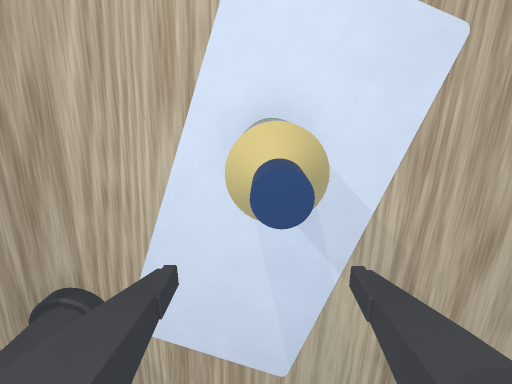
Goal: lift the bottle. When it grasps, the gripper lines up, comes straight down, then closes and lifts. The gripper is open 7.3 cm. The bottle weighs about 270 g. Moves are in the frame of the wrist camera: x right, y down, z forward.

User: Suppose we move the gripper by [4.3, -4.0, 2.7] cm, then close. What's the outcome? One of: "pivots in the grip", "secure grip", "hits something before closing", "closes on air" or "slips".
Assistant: hits something before closing

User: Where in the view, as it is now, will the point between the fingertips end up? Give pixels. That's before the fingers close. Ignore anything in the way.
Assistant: [343, 183]

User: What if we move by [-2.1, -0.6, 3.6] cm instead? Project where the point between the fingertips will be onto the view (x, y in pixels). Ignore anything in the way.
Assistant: [224, 244]

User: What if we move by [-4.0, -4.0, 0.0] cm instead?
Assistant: [170, 182]

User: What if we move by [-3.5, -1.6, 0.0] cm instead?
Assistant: [181, 238]

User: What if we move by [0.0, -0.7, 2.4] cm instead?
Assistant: [262, 247]

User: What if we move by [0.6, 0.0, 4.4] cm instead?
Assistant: [271, 252]

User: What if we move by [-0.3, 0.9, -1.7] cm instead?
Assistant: [255, 316]

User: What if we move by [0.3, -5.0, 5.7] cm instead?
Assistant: [265, 170]

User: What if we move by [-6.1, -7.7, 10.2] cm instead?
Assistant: [183, 139]
